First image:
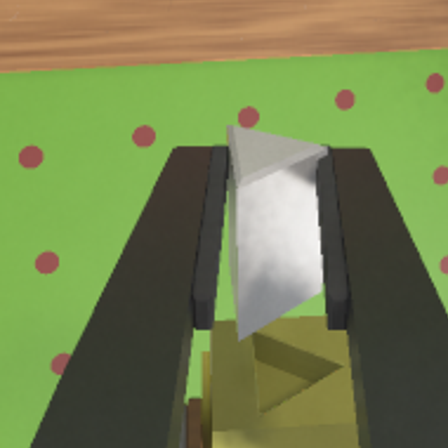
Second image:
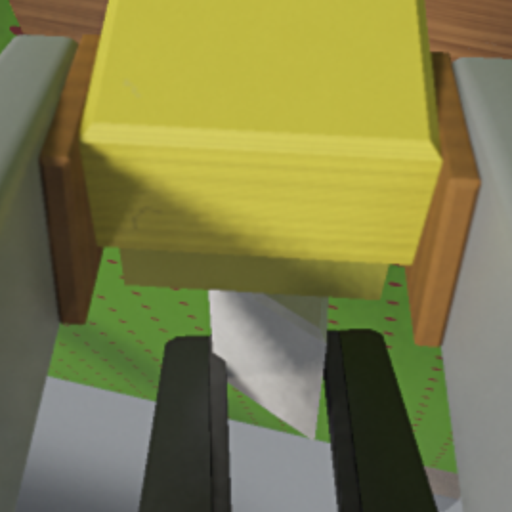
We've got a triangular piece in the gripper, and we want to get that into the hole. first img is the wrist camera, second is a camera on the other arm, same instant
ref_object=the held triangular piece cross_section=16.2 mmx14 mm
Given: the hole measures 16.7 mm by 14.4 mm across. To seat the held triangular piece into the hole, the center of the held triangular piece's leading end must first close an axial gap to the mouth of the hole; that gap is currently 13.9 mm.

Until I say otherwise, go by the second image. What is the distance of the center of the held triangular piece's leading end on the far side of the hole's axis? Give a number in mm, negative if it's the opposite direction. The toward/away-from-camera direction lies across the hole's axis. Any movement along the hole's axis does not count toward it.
0.5
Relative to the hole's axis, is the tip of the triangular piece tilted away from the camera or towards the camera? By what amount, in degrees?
0 degrees
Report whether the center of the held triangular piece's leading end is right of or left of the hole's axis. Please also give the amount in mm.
right, 4.1 mm
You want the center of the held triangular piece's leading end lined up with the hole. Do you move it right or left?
left
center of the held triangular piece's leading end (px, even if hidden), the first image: (263, 301)
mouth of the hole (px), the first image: (285, 367)
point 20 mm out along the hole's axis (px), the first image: (291, 270)
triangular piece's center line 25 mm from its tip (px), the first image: (263, 166)
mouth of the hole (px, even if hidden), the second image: (256, 201)
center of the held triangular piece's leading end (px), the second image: (288, 273)
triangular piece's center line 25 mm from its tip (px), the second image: (283, 372)
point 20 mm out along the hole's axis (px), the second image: (251, 301)
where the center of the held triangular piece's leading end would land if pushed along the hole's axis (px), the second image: (296, 200)
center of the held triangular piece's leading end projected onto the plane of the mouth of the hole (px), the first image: (260, 367)
